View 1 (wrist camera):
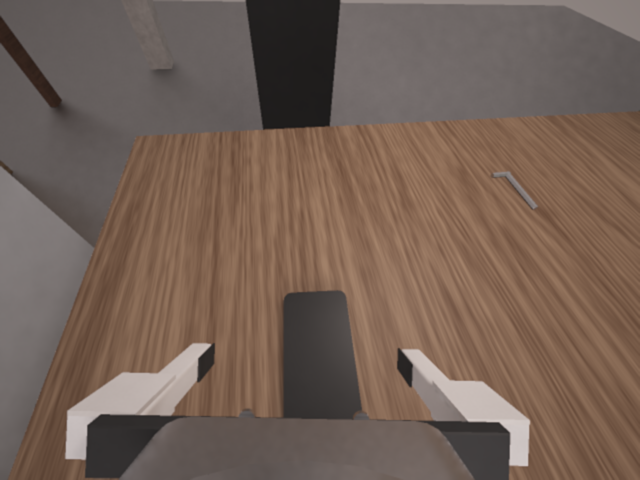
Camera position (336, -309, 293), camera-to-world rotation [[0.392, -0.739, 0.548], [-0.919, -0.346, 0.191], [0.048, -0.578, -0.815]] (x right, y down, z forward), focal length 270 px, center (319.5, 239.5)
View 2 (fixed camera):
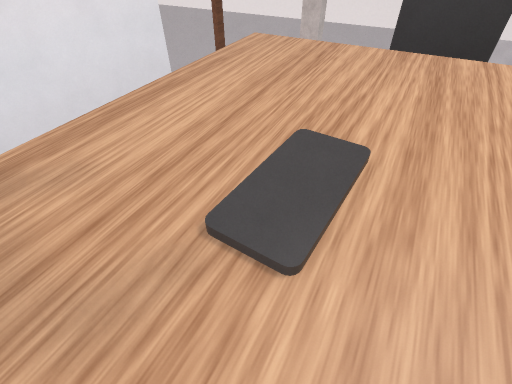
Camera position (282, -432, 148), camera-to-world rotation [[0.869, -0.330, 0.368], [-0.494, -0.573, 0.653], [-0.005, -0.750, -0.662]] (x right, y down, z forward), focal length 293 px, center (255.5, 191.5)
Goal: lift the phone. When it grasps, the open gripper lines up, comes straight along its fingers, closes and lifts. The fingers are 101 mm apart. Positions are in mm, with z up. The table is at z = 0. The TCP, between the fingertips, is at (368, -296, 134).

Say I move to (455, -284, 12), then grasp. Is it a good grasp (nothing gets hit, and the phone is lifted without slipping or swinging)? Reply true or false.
false

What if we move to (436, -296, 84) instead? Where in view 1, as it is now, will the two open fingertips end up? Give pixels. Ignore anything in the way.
(279, 288) and (399, 292)

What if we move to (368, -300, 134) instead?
(221, 356) and (404, 361)
